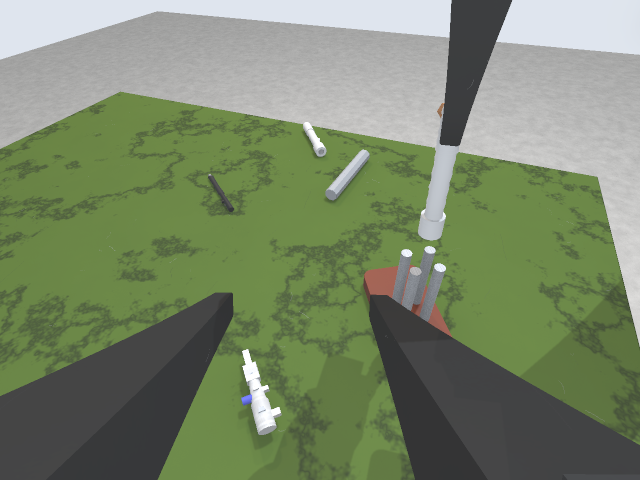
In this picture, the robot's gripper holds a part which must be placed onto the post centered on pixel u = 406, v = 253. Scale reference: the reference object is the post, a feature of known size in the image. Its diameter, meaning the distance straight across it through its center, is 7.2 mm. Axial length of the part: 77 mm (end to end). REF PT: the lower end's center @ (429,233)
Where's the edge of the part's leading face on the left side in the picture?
(417,231)
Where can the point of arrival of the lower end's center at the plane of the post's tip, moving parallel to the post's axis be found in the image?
(422,259)
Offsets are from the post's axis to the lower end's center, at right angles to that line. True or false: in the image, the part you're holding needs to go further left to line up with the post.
True
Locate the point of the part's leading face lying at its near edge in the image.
(428,240)
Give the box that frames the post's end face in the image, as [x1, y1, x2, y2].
[401, 249, 412, 256]
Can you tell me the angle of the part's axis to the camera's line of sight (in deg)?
52°
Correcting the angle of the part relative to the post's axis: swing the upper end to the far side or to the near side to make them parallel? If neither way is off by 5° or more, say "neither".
neither
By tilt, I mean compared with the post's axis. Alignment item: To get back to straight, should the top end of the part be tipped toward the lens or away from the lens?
The top end should be tipped 2° toward the lens.
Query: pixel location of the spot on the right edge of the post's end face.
(412,254)
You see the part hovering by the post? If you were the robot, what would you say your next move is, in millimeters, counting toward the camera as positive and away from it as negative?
-2.7 mm
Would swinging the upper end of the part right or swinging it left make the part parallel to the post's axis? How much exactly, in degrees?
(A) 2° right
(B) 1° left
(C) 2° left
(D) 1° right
A
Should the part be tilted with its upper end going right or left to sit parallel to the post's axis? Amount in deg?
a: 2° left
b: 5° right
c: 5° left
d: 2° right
d
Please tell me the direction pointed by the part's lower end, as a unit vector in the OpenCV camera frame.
[0.04, 0.76, 0.65]
